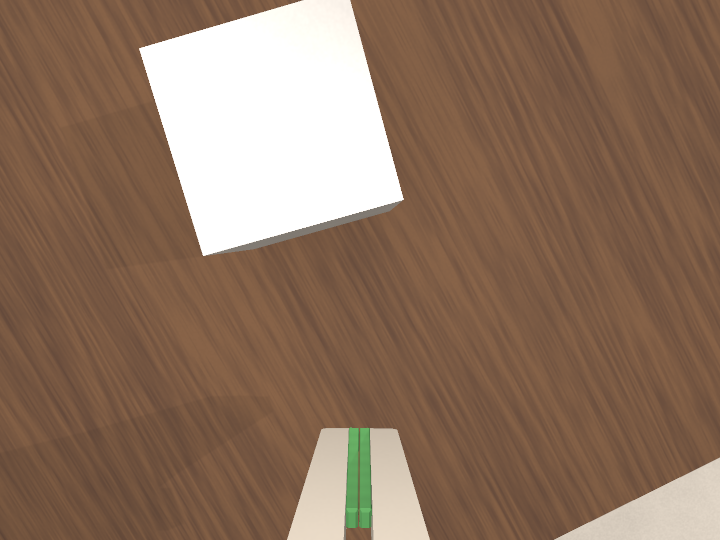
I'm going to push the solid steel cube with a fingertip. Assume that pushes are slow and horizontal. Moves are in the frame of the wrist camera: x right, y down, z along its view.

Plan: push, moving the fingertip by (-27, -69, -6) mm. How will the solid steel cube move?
It slides, and turns clockwise by about 25° (seen from above).

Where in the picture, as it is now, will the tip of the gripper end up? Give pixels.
(235, 133)

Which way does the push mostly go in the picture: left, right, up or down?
up

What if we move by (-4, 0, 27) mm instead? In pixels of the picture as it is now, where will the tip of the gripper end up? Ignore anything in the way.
(346, 399)

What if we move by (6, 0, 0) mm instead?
(385, 434)

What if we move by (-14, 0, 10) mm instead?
(304, 419)

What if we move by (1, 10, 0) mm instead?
(364, 479)
